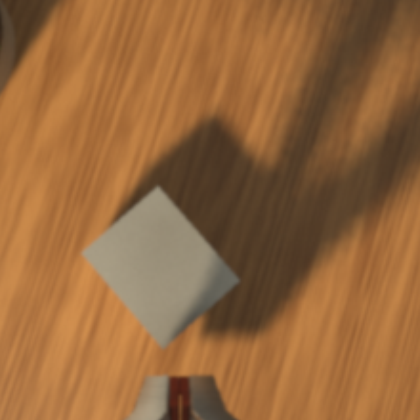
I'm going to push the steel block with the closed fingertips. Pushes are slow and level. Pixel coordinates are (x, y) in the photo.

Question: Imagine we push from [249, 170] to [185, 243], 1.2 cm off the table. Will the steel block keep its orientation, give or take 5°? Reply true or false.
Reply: true
